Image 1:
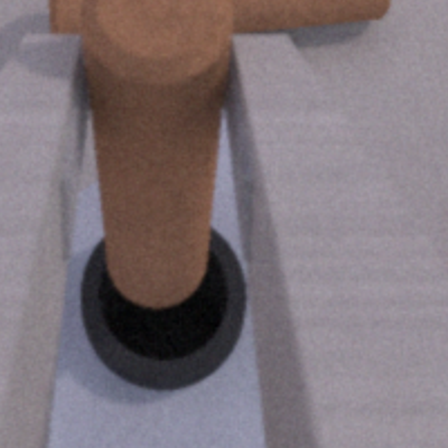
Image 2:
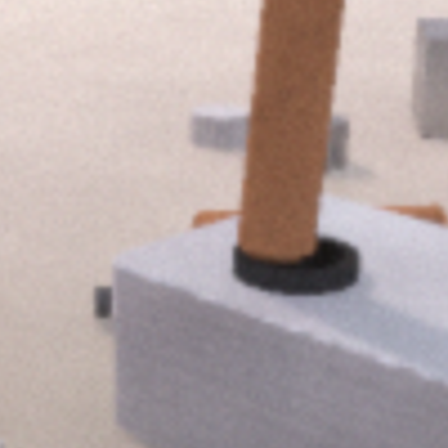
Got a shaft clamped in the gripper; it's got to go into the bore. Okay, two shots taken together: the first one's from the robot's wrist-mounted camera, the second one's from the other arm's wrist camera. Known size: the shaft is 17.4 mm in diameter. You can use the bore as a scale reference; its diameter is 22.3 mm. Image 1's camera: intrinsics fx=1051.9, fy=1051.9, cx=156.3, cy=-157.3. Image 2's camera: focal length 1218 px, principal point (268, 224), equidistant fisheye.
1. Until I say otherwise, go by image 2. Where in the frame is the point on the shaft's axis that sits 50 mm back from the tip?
(300, 29)

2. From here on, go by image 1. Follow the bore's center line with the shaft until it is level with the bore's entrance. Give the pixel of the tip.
(156, 260)

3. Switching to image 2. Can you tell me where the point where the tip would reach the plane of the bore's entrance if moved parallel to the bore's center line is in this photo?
(274, 254)

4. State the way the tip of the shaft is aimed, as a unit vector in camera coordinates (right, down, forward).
[-0.11, 0.95, 0.30]

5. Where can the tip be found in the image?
(274, 252)

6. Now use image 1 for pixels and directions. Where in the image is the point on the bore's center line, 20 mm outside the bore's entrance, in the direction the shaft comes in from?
(164, 243)

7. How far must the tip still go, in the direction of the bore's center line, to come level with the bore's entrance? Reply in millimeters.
0.6 mm

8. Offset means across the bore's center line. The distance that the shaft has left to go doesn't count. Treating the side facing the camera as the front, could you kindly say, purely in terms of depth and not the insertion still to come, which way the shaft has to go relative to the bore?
Toward the front

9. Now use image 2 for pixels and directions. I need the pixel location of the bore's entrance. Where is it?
(296, 252)

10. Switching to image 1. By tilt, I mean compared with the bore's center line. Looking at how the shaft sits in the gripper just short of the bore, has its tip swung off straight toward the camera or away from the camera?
Its tip has swung 4° away from the camera.

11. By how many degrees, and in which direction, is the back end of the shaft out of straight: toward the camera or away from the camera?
4°, toward the camera

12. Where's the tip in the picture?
(156, 258)

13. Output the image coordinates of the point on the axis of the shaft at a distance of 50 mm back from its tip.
(156, 138)

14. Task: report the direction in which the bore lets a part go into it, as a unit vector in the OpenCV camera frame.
[-0.01, 0.69, 0.73]

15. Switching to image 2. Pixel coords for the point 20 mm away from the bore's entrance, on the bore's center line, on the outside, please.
(301, 165)

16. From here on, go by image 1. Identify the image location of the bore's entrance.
(163, 291)

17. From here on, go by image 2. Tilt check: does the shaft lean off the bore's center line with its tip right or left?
left

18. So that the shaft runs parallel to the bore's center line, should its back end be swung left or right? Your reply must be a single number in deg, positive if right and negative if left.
-4
